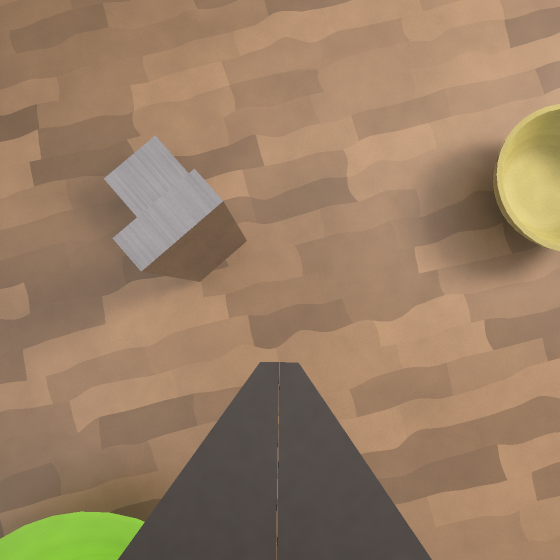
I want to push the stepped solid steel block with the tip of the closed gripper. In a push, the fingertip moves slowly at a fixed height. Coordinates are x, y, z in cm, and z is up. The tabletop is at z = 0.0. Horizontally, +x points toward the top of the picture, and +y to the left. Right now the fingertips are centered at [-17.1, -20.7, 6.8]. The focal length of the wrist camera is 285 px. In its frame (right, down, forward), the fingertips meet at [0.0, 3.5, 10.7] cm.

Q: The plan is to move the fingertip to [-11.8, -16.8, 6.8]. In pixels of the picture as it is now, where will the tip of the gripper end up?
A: [177, 231]

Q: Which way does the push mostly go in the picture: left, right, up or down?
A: up

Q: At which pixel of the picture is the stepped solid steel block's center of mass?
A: [183, 220]

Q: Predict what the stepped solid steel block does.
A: It slides along with almost no turn.
